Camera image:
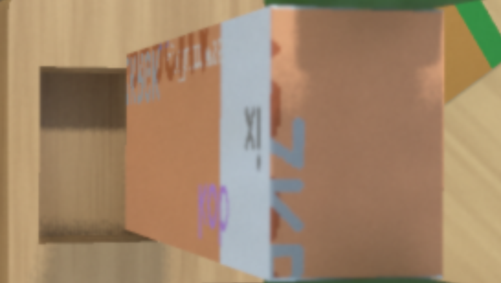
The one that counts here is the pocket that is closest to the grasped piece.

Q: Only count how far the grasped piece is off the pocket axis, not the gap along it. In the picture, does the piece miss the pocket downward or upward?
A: It misses upward in the picture.

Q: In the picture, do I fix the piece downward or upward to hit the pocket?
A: Fix it downward in the picture.

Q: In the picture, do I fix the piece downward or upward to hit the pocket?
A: Fix it downward in the picture.

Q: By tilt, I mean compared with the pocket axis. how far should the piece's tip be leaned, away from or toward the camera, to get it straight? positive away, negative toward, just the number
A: -6°

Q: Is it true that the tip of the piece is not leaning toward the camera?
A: Yes

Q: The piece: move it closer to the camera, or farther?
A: Closer
